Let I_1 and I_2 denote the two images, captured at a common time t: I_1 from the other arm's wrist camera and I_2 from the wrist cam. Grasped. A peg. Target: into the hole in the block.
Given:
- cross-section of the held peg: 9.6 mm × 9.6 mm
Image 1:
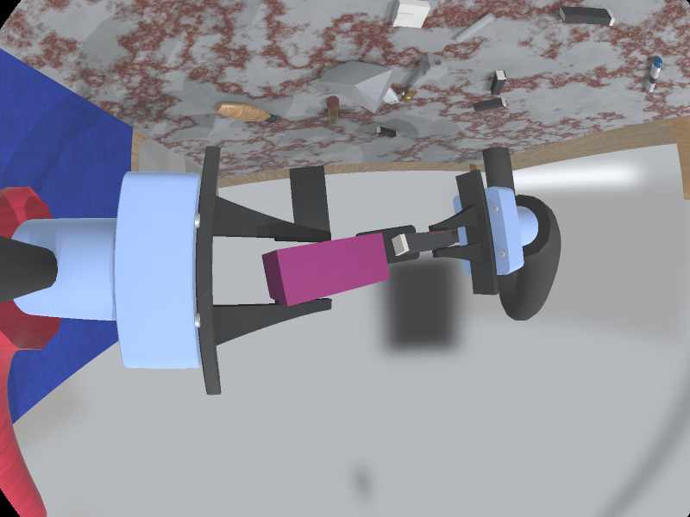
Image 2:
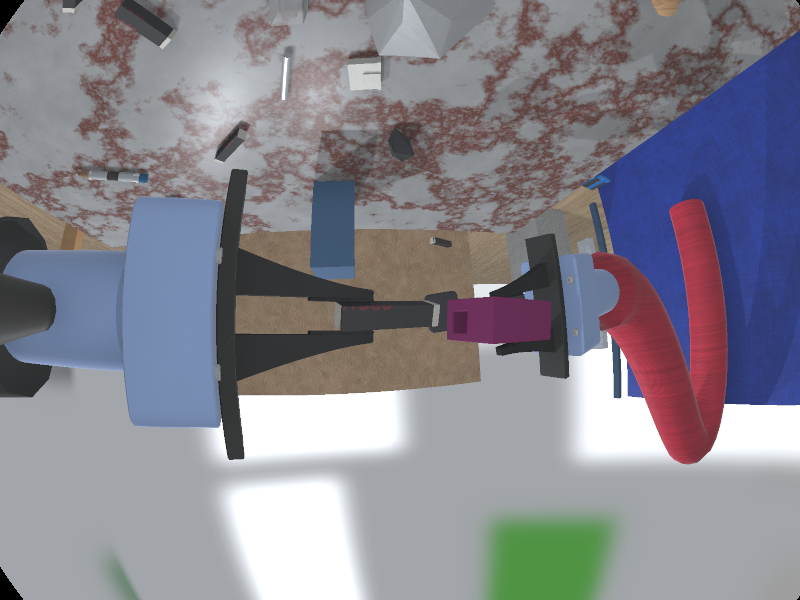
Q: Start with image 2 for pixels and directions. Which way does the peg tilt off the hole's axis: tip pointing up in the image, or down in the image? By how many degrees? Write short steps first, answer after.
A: Tip at [432, 313]
30 mm back along its center line: [371, 315]
If it were straight, that would be at [371, 311]
The difference has a component of 4.0 px down in the image
At about 2.49 px/mm, that's 4.0 / 2.49 = 1.6 mm
Its tail end leans asin(1.6 / 30) = 3° that way, so its tip points up in the image
So: 3 degrees up
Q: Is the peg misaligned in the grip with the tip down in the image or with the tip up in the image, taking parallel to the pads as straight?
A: up
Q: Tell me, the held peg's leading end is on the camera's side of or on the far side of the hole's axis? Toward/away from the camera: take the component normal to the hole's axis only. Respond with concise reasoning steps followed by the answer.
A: Tip at [432, 313], hole at [459, 322]
Gap along the axis ≈ 21.6 mm
Pushed straight in, it lands at [468, 314]
Its miss has a component of 9.0 px towards the camera
Scale that way ≈ 1.31 px/mm
Offset = 9.0 / 1.31 = 6.9 mm
So: camera's side
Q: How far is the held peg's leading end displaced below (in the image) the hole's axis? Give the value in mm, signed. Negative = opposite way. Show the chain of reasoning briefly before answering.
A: Tip at [432, 313], hole at [459, 322]
Gap along the axis ≈ 21.6 mm
Pushed straight in, it lands at [468, 314]
Its miss has a component of 8.1 px up in the image
Scale that way ≈ 2.0 px/mm
Offset = 8.1 / 2.0 = 4.0 mm
So: -4.0
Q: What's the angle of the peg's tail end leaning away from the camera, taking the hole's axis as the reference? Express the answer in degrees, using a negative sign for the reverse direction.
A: 0
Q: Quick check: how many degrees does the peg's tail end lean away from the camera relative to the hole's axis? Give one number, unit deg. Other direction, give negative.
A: 0
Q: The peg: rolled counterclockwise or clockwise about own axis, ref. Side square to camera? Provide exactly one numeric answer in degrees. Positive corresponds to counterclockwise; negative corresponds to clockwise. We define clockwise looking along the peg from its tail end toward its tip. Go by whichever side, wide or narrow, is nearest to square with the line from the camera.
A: -14
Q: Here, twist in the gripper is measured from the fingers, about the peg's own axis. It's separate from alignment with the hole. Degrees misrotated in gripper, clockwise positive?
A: +13°
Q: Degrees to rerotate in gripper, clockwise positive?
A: -13°
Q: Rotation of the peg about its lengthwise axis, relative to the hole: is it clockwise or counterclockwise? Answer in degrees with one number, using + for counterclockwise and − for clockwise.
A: -13
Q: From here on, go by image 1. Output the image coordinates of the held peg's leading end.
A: [397, 245]
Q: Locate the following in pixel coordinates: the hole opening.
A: [373, 258]
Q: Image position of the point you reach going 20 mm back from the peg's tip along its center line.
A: [422, 242]
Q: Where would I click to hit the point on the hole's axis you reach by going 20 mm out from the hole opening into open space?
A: [404, 252]
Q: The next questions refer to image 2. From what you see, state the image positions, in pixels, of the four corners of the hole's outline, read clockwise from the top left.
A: [452, 311], [466, 311], [466, 333], [452, 332]
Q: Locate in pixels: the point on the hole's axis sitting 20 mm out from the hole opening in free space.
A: [427, 321]
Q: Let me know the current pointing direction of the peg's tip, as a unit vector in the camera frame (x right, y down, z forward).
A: [0.86, -0.01, 0.51]
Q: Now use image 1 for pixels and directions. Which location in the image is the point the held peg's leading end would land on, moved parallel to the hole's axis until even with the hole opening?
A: [365, 251]
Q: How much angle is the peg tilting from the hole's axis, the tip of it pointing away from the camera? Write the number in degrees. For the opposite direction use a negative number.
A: 0
